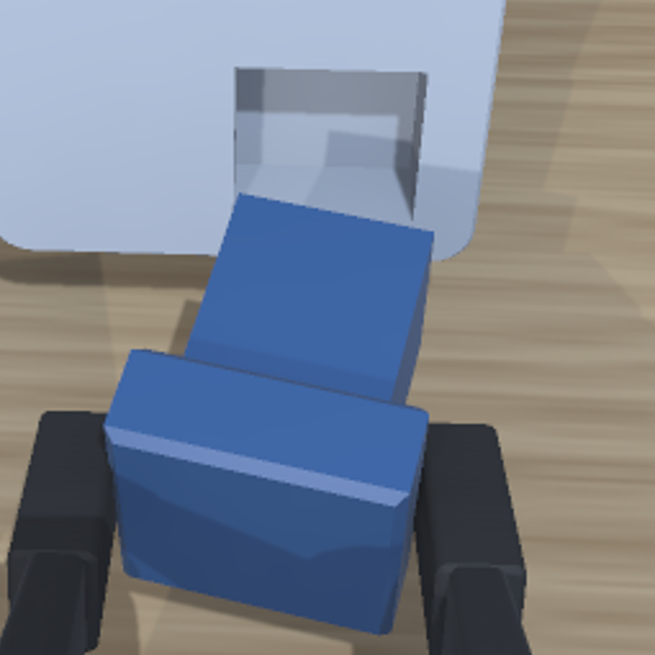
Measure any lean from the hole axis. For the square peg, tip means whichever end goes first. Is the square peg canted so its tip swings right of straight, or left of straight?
Right
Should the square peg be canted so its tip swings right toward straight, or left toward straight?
Left
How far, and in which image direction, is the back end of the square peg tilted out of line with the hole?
14° to the left
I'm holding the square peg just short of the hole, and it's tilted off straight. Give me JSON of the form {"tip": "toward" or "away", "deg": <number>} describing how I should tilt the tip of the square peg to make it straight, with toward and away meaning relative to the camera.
{"tip": "away", "deg": 12}
